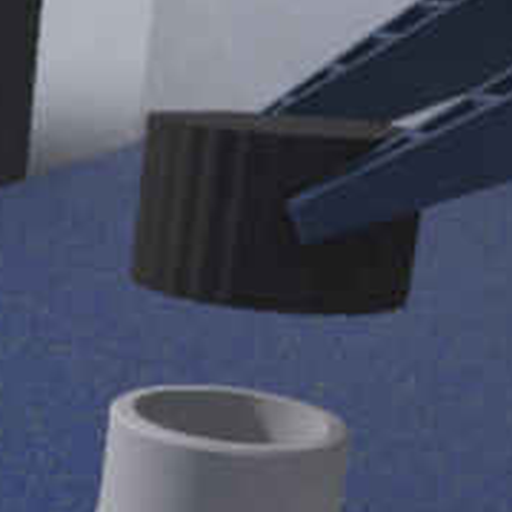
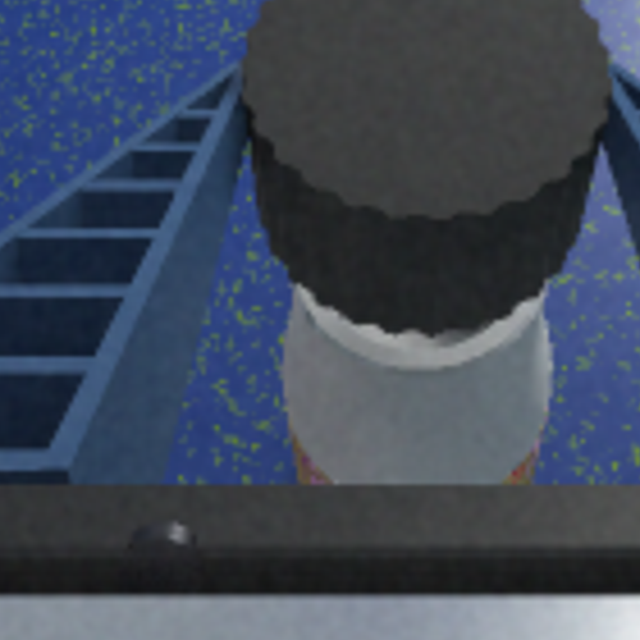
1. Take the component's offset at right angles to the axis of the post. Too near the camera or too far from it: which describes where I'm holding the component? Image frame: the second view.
Too near the camera.
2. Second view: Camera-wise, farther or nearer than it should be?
Nearer
